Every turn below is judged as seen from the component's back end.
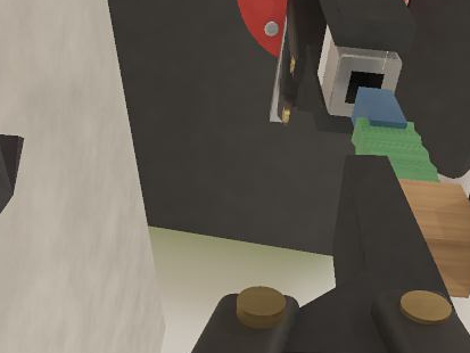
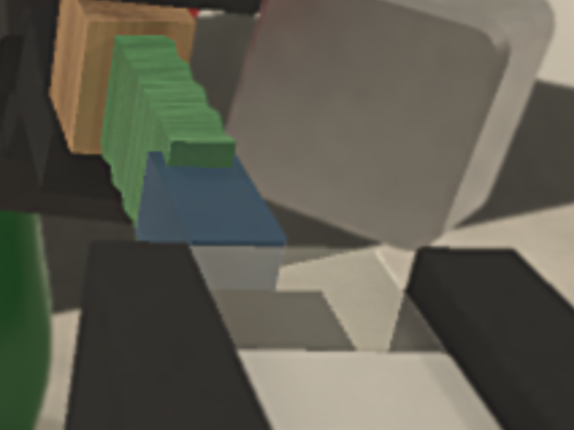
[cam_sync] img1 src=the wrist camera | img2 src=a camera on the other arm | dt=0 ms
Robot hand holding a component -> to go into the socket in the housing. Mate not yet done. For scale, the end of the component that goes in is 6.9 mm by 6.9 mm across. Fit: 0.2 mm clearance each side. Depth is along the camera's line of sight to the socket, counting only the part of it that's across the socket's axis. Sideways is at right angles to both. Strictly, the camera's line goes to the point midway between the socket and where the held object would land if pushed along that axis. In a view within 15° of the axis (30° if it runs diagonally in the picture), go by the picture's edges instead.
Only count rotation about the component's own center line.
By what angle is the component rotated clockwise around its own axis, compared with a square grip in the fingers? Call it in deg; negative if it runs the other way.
4
